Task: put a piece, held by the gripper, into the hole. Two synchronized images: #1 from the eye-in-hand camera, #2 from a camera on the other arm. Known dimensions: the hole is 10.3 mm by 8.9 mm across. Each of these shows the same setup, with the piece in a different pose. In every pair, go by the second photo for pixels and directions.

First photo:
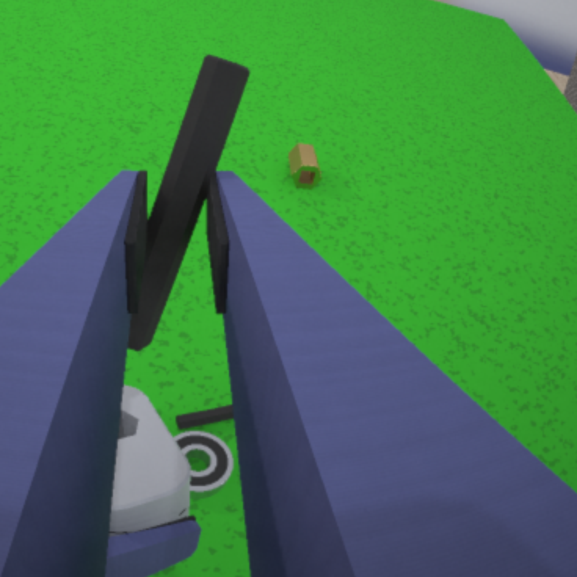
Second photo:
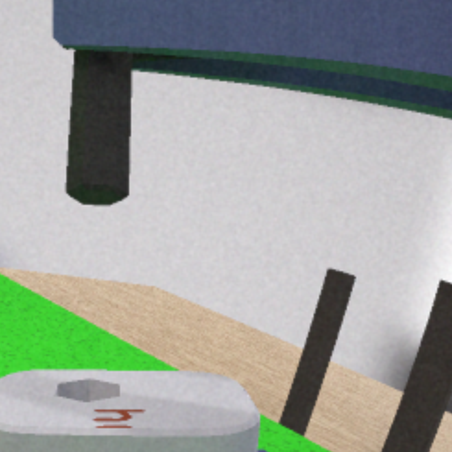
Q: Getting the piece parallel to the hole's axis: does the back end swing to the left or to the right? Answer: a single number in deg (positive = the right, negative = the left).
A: -2

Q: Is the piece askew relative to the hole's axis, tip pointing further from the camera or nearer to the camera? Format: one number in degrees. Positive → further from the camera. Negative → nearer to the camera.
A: -20

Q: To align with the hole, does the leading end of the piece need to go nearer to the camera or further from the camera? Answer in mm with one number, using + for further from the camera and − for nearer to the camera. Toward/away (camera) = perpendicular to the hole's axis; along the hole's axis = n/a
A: -3.5
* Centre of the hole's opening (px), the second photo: [88, 389]

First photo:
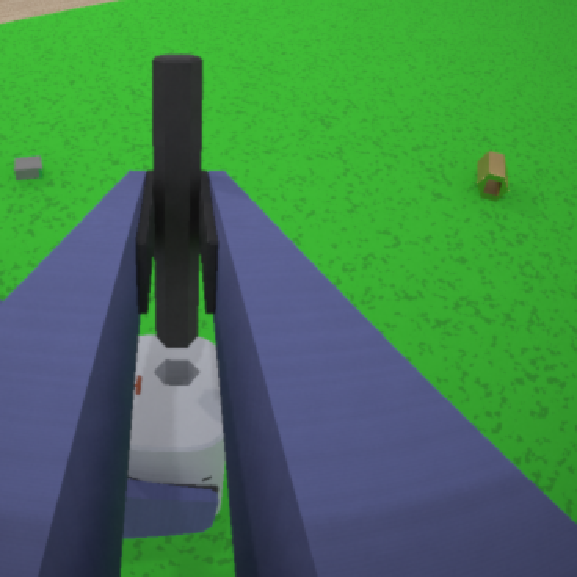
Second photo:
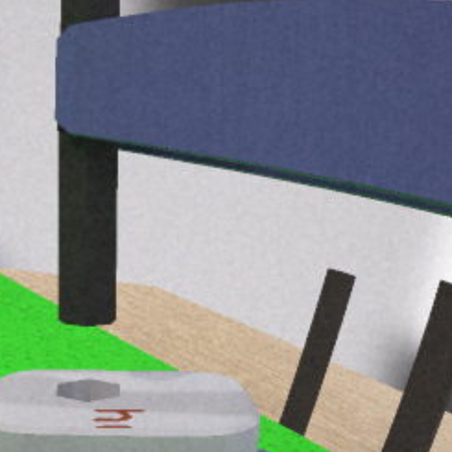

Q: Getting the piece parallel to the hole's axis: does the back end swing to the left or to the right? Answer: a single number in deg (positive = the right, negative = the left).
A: 0

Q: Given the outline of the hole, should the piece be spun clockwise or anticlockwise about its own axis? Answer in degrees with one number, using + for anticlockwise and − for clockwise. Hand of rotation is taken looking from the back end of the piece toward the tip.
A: 0

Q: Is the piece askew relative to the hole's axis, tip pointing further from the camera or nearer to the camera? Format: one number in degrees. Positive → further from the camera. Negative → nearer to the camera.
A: 0

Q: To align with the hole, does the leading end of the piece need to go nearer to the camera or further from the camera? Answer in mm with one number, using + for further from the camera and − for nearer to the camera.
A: 0.0
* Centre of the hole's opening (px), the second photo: [88, 389]

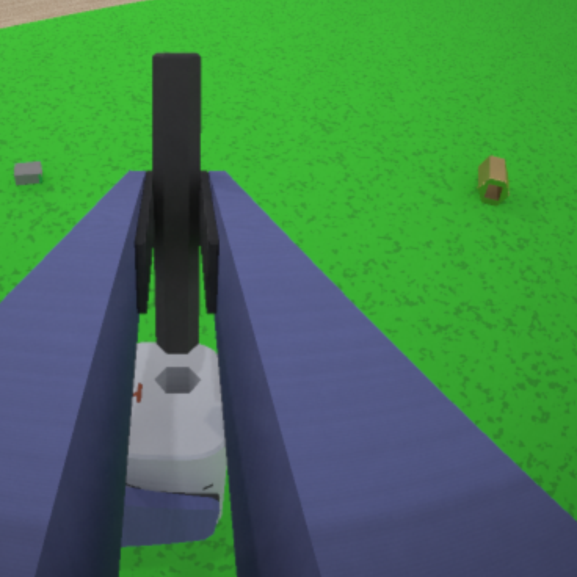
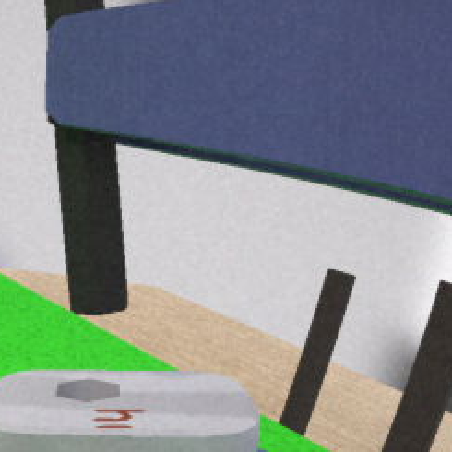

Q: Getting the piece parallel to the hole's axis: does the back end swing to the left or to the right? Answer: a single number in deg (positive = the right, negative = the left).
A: +5

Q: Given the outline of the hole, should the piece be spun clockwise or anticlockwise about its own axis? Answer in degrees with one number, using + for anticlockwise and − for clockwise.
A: +1

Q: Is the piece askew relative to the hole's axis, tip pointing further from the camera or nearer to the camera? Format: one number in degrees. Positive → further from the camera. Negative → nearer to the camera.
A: 0

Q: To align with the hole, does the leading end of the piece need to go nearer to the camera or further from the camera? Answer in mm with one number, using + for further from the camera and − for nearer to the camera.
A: +0.1
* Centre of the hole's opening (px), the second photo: [88, 389]

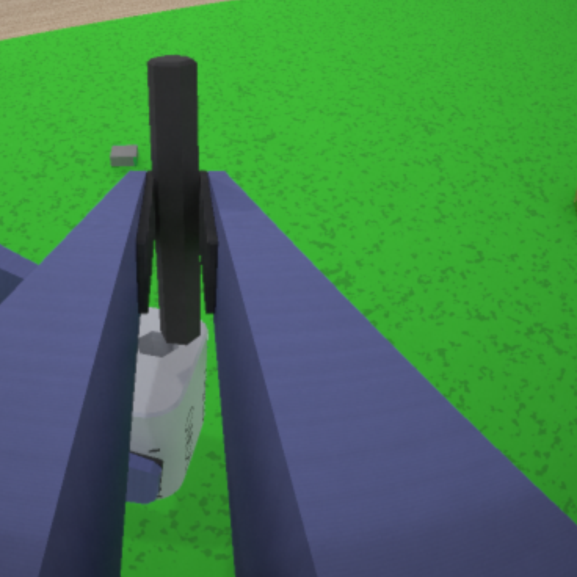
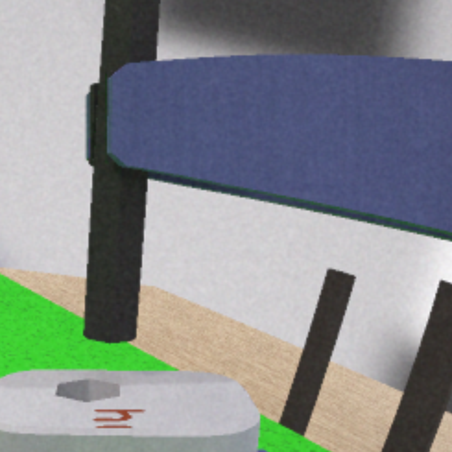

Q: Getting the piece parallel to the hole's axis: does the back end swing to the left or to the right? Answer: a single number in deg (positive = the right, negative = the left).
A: -3

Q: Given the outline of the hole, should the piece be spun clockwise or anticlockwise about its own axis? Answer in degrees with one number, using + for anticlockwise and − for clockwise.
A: -3

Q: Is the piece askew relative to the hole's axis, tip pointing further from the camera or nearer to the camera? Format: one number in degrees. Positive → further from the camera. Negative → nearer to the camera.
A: +1

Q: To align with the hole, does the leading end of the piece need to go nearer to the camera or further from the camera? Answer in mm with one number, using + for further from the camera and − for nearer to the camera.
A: -6.1
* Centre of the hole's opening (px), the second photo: [88, 389]

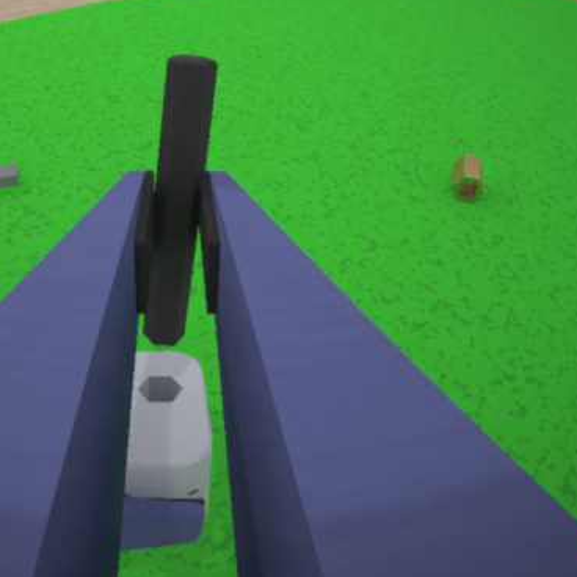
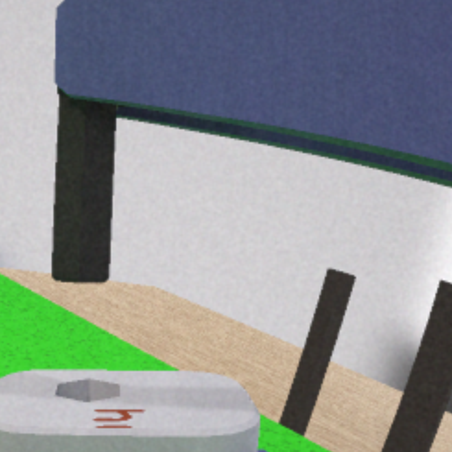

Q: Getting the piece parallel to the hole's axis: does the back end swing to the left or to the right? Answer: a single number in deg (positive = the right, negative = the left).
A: -2

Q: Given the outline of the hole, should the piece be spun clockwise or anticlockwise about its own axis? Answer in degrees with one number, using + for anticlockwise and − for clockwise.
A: +1

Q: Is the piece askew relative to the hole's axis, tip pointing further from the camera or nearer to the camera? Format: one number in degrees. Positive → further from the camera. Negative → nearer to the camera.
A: -5

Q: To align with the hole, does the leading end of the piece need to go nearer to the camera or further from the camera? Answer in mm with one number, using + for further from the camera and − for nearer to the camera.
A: -1.0
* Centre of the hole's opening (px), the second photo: [88, 389]
